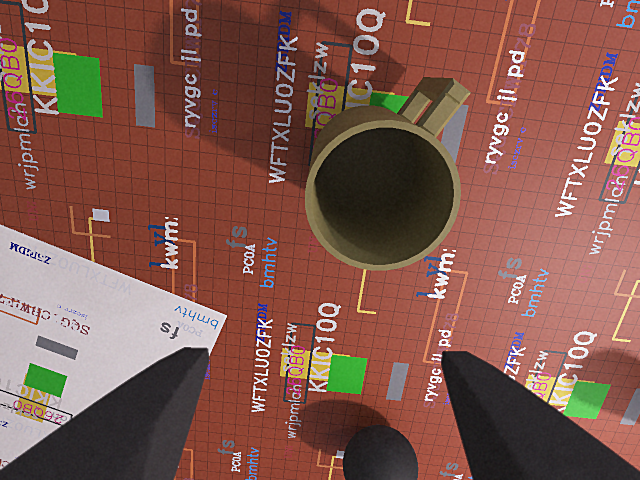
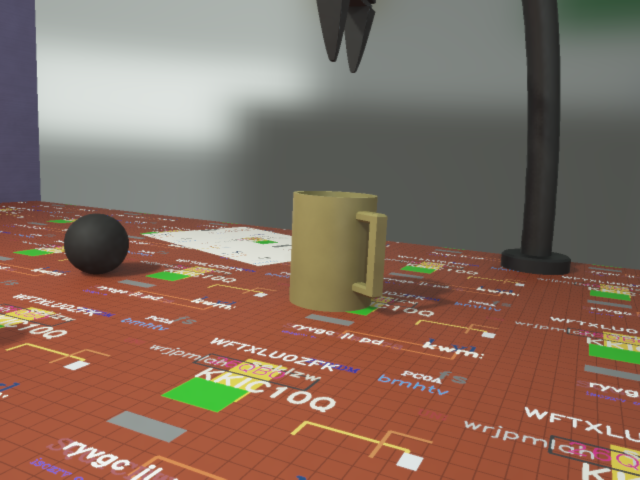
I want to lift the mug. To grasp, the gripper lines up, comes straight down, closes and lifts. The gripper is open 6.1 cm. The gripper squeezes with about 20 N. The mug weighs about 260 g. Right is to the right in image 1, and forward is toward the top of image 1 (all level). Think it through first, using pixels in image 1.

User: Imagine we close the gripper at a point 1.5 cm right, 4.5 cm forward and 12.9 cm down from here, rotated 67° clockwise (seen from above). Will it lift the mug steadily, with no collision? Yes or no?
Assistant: Open fingertips: (333, 65) and (376, 180)
Their height above the table: 9.8 cm
Way in: clear.
The fingers overlap it by 0.7 cm from their tips.
Width at the pads: 0.3 cm
Once gripped, the pads press on it head-on.
Weight: about 260 g
Center of mass: (377, 167), 3.6 cm horizontally from the middle of where it's gripped
The pads can hold that.
Answer: Yes
